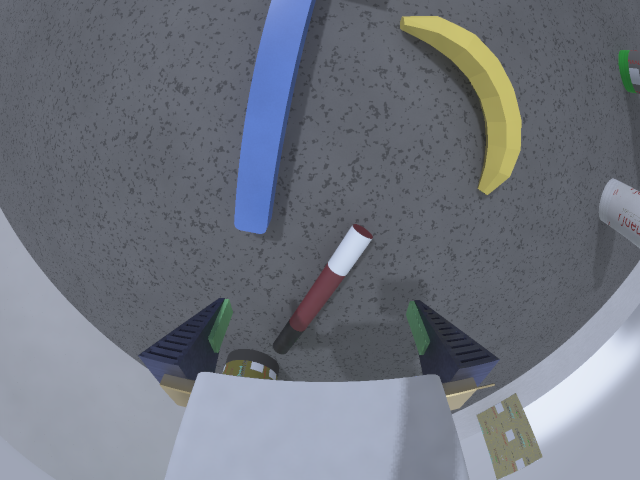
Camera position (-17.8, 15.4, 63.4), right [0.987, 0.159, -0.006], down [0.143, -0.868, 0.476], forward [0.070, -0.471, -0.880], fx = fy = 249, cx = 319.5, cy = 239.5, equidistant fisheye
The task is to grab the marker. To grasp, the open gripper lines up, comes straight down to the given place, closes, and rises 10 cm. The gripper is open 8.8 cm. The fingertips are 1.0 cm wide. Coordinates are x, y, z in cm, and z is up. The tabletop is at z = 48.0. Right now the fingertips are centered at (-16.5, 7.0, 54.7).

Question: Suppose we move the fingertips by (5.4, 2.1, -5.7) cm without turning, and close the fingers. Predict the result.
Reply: A finger catches its edge, and pushes it aside.

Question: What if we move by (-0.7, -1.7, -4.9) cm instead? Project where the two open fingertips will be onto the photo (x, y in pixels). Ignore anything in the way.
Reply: (242, 273) and (369, 275)

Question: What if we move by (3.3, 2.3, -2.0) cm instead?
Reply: (304, 255) and (461, 255)

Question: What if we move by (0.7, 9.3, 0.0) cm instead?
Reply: (252, 101) and (488, 121)

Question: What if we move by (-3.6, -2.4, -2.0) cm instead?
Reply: (190, 300) and (327, 307)
